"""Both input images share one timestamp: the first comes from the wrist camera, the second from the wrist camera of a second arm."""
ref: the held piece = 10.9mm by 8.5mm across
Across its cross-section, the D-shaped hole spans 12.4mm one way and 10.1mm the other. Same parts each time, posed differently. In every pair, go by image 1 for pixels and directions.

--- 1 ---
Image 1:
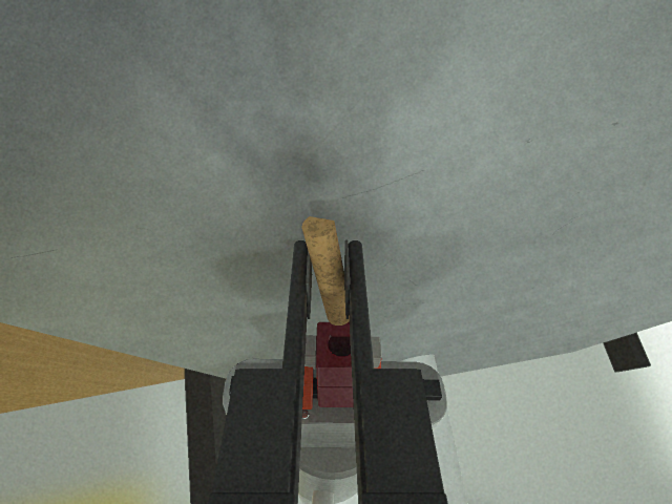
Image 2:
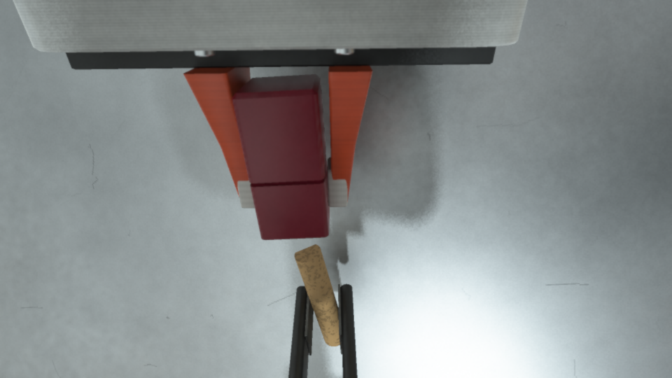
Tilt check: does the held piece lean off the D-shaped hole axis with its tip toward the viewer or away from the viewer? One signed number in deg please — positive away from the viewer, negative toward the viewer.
0

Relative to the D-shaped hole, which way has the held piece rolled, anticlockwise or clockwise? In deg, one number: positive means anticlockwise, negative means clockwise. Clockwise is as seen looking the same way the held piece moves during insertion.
-21

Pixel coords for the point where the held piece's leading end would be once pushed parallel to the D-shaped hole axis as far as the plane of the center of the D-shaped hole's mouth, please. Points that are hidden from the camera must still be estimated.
[338, 336]

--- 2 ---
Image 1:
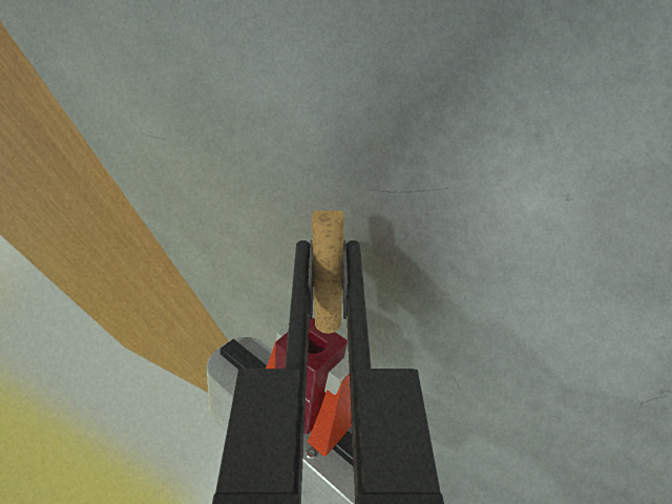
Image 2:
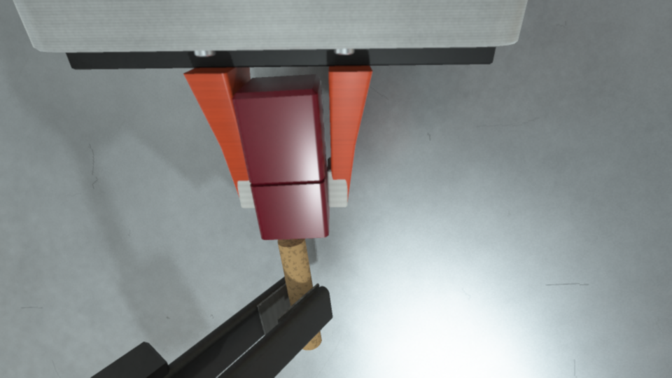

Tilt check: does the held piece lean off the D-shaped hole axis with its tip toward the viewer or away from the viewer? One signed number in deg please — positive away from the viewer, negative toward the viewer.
4

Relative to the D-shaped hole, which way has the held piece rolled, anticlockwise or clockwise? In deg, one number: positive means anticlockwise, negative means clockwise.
38

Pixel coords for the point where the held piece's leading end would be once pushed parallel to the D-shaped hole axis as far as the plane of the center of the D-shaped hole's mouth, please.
[325, 341]

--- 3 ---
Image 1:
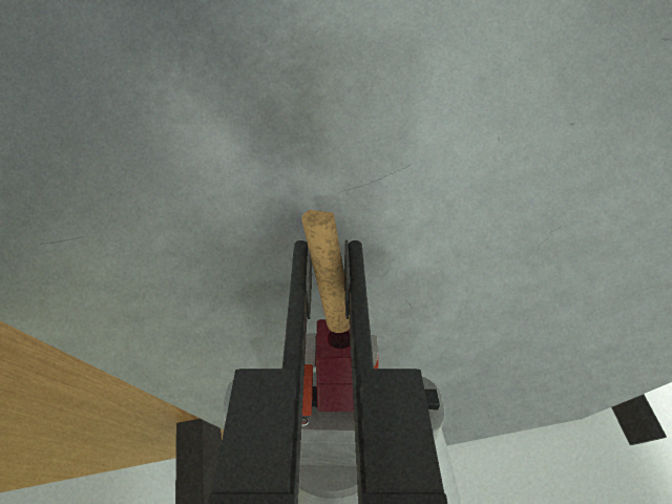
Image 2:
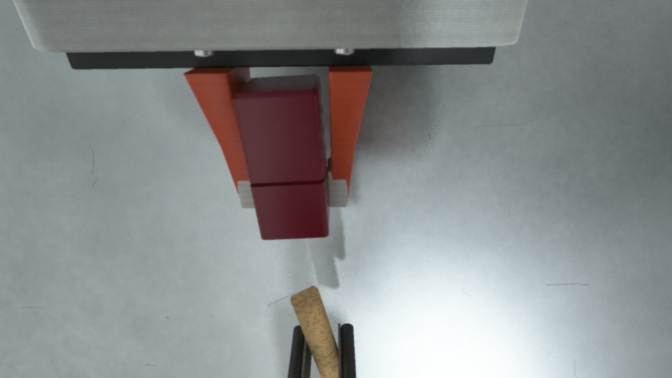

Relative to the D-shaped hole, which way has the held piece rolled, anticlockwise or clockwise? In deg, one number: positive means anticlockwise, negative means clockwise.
-25

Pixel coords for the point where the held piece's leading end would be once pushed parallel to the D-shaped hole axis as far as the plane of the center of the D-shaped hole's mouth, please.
[338, 359]

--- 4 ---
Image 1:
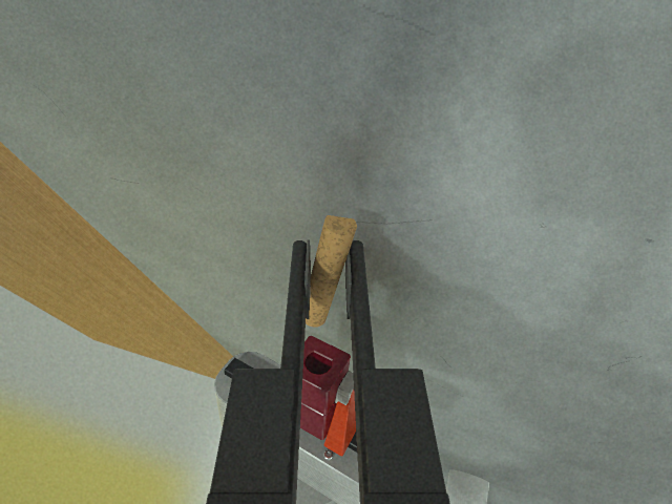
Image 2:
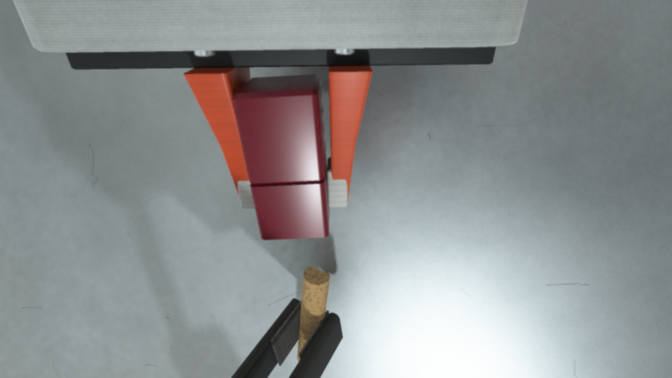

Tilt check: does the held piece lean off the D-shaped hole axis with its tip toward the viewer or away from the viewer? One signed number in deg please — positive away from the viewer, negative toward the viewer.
5

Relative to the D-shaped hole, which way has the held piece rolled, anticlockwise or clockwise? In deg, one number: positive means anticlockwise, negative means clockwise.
29

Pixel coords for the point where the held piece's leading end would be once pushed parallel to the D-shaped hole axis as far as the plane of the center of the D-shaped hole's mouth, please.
[311, 355]

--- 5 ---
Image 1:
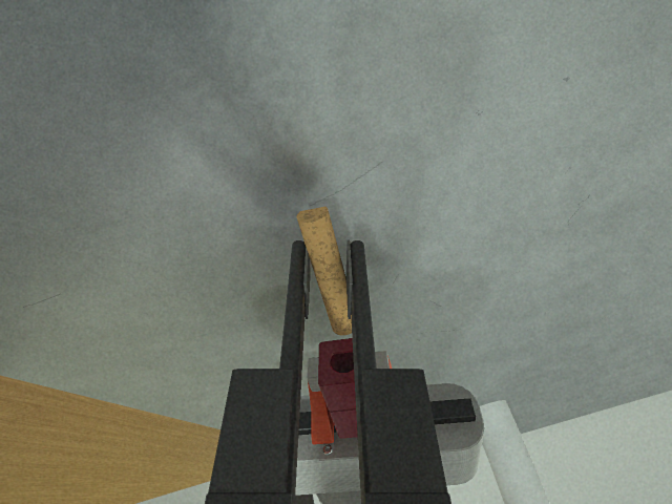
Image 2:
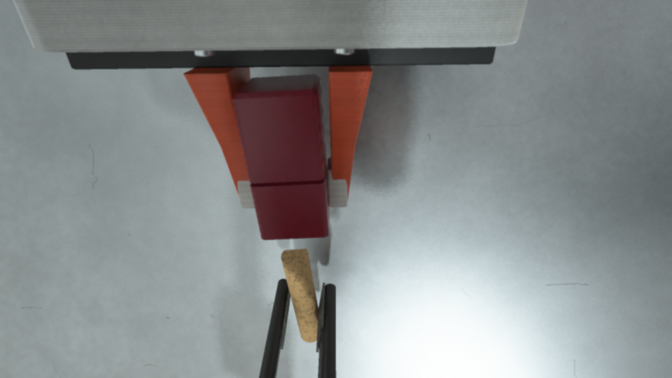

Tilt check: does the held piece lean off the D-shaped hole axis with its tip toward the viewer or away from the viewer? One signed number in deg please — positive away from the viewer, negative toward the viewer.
-5

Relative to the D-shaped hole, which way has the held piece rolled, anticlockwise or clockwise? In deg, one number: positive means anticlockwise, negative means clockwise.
0

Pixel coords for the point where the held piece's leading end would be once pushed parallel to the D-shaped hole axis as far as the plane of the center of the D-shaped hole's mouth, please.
[352, 353]
